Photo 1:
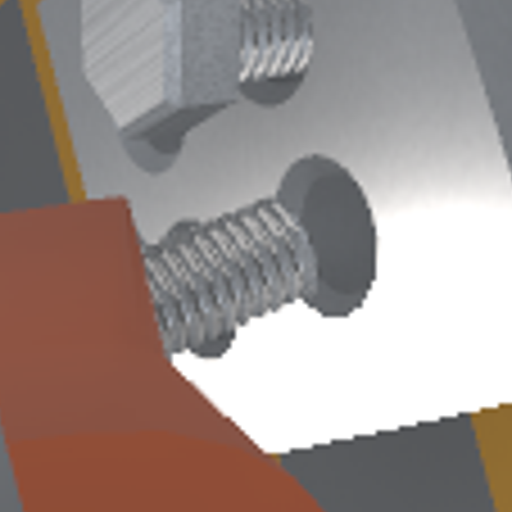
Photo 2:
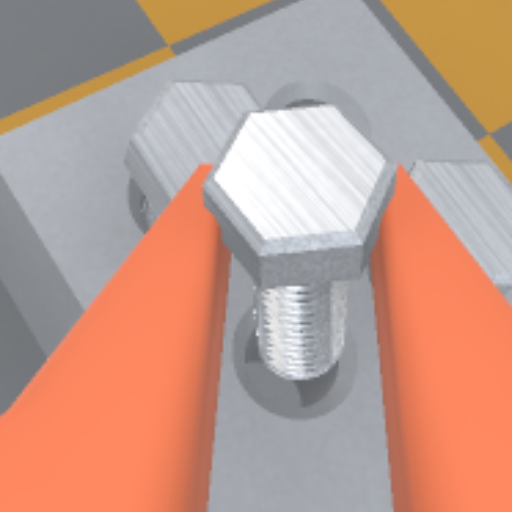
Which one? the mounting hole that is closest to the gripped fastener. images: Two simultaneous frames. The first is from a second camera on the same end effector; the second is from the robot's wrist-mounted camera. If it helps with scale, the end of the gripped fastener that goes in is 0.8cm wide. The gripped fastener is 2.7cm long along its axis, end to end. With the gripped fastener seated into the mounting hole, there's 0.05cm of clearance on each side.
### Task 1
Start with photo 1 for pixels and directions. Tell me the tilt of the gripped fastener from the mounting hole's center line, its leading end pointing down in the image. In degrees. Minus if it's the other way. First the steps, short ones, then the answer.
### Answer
Leading end at (290, 246)
10 mm back along its center line: (166, 297)
If it were straight, that would be at (172, 271)
The difference has a component of 24.9 px down in the image
At about 14.74 px/mm, that's 24.9 / 14.74 = 1.7 mm
Its back end leans asin(1.7 / 10) = 10° that way, so its leading end points up in the image
So: -10

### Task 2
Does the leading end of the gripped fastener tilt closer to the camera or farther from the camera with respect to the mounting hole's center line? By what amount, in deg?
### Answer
Closer, 12°

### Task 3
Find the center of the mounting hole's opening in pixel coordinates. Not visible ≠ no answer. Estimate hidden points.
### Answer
(323, 237)

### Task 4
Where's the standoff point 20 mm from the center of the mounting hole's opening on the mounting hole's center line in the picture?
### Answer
(80, 288)

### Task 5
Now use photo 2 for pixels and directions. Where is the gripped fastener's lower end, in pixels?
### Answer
(300, 340)

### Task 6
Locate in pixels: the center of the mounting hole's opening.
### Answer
(295, 353)

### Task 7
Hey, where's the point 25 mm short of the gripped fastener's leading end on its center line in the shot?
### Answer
(300, 186)

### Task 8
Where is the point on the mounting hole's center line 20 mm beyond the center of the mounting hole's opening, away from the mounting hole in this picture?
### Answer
(358, 265)

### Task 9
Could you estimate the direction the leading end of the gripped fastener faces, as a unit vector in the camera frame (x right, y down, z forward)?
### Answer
[0.00, 0.67, 0.75]

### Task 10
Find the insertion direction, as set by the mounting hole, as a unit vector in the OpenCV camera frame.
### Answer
[-0.25, 0.58, 0.78]

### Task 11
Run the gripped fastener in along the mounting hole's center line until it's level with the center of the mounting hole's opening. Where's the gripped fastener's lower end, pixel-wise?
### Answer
(292, 350)

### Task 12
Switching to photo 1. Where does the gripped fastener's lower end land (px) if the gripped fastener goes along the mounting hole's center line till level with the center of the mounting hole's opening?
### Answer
(321, 239)
